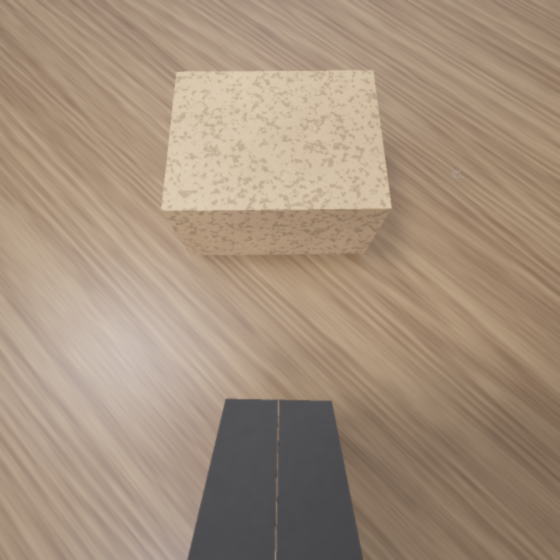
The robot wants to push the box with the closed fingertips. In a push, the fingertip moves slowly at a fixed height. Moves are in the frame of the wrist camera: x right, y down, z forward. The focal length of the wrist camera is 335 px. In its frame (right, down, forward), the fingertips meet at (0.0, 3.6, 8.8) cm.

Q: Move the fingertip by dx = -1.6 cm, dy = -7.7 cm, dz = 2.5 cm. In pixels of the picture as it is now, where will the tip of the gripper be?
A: (232, 161)

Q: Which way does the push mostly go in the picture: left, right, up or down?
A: up

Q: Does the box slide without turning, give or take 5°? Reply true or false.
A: false

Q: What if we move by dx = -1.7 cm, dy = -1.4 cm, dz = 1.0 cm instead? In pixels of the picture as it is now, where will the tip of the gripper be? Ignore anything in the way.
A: (221, 355)

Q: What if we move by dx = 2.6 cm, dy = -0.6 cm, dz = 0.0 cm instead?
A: (377, 396)

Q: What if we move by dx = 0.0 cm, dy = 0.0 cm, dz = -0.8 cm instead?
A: (278, 432)

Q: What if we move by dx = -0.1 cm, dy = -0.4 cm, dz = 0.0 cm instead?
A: (274, 401)

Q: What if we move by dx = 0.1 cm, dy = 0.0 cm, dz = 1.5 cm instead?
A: (283, 398)
